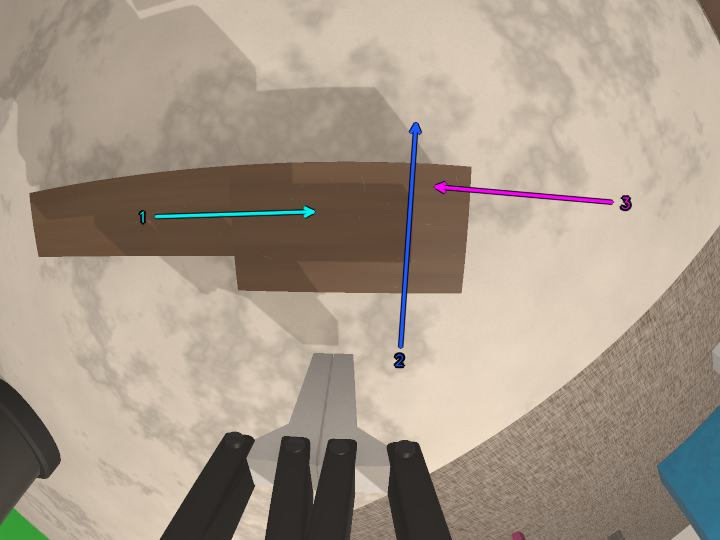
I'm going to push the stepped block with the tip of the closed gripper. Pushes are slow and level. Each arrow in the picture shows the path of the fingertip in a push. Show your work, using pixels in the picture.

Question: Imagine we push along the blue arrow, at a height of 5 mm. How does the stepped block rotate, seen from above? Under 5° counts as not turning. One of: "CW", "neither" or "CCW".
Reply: Center of mass: (244, 212)
Path: (400, 346) to (415, 124)
Looking along the push, its line passes 52 mm right of the center of mass.
Pushing on the right turns it counterclockwise.
Answer: CCW
